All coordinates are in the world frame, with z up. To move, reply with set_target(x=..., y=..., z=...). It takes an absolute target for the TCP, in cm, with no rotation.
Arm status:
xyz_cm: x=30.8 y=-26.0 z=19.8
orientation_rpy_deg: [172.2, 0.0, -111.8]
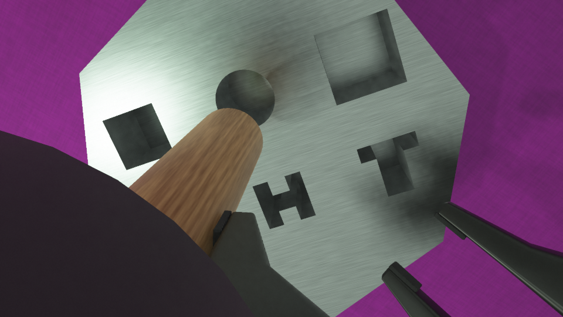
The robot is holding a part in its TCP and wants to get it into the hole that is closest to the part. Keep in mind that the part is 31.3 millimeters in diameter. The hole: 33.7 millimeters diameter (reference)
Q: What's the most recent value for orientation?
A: [172.2, 0.0, -111.8]
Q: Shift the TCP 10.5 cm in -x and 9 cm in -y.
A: set_target(x=20.3, y=-35.0, z=19.8)
